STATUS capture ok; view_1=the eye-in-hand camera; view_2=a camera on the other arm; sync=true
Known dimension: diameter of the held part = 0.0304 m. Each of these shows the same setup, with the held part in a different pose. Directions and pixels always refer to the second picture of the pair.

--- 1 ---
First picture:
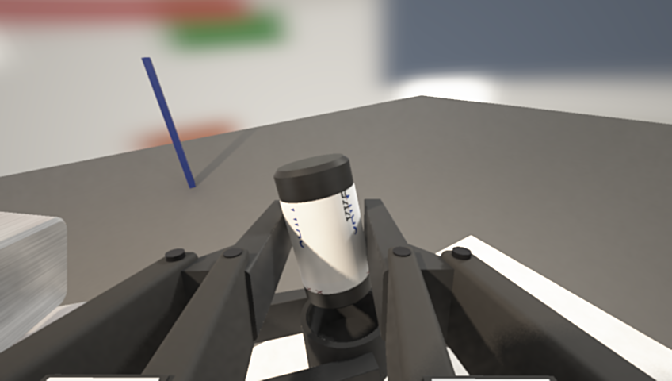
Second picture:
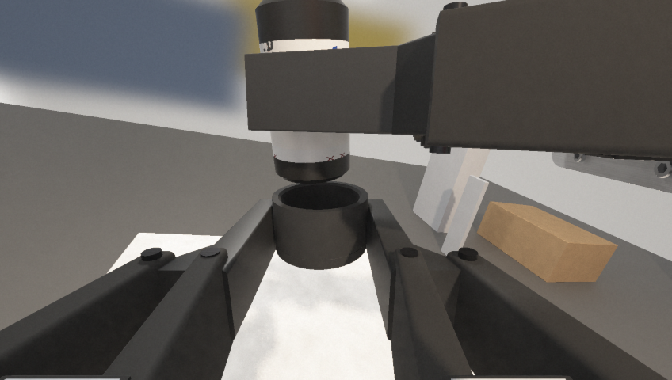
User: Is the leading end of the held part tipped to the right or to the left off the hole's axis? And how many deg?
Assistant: 2 degrees right

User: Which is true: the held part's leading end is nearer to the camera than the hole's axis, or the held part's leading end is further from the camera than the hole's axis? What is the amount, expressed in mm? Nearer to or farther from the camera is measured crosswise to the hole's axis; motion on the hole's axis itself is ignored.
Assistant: 0.4 mm nearer

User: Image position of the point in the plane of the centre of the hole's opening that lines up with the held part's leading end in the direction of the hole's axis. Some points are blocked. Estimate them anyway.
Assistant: (313, 194)

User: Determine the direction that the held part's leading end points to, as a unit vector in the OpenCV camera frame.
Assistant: [0.03, 0.92, 0.40]

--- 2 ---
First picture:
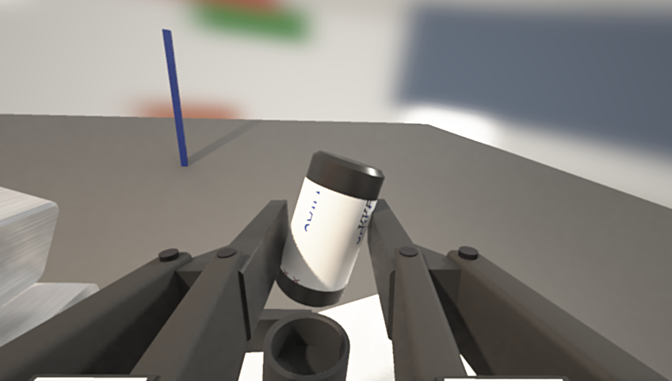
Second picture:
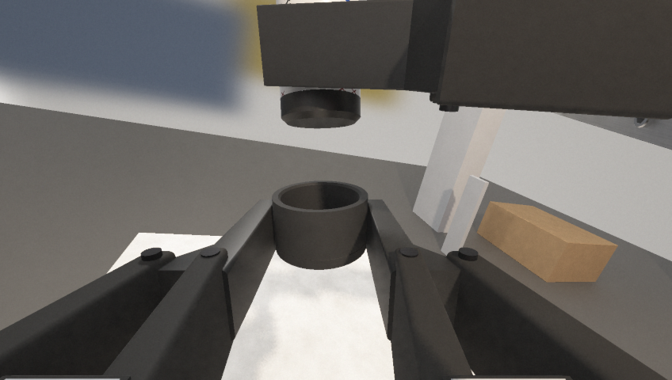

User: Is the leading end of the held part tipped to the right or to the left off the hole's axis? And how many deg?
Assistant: 1 degree right

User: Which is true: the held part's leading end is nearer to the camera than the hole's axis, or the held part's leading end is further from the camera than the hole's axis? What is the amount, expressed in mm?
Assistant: 2.1 mm nearer

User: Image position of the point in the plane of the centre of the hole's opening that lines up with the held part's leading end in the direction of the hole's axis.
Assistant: (322, 195)

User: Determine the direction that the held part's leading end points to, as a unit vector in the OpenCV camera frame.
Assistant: [0.02, 1.00, 0.09]

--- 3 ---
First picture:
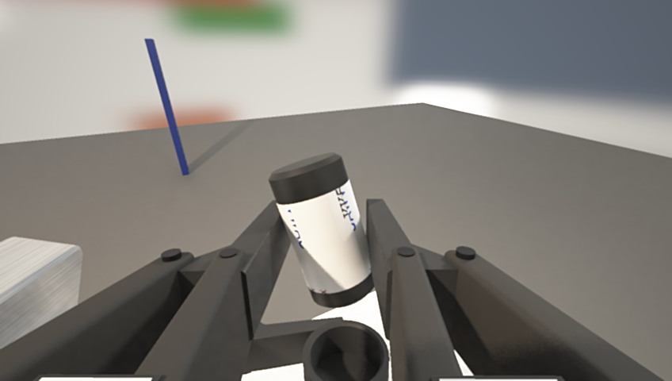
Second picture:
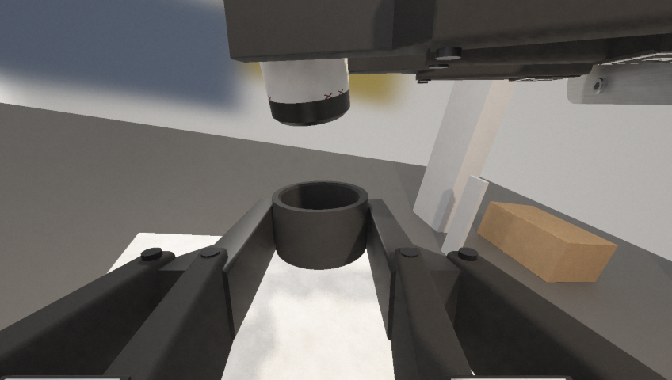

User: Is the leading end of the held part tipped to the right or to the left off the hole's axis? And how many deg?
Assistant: 7 degrees right

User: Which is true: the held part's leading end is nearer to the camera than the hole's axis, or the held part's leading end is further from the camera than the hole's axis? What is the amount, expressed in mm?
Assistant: 1.0 mm further

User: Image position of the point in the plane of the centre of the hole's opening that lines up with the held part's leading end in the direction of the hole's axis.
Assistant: (314, 193)

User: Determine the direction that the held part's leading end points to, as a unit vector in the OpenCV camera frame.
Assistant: [0.10, 0.83, 0.55]

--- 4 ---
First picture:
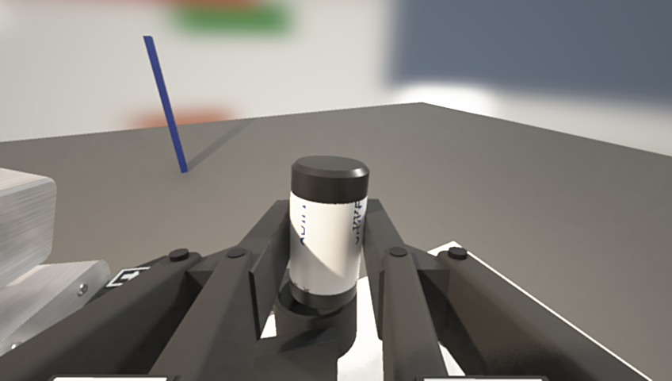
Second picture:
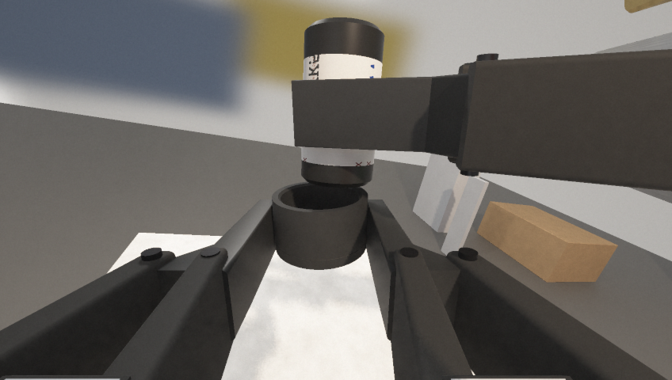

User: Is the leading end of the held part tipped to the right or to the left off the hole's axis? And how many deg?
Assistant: 3 degrees left

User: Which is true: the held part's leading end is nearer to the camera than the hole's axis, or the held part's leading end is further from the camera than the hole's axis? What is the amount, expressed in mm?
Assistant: 2.6 mm further

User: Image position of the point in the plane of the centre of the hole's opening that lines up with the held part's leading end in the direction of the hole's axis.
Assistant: (336, 191)

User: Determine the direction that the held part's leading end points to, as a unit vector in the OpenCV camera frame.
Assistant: [-0.05, 0.97, 0.24]
